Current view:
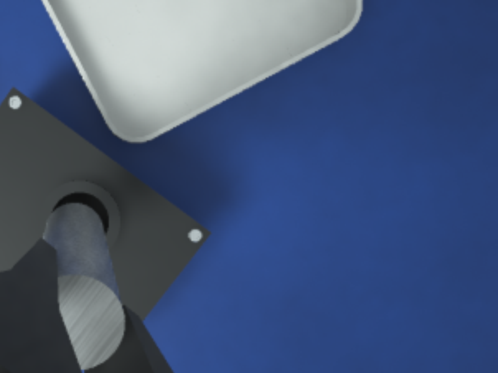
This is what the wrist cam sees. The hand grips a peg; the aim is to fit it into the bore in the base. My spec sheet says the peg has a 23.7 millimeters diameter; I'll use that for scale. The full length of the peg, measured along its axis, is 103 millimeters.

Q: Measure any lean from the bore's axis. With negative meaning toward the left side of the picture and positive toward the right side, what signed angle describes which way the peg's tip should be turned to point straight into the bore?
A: +4°
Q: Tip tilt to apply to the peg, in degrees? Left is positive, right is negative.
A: -4°
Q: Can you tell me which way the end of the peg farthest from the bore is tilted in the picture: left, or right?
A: Right
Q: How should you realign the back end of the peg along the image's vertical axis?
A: Tilt it up
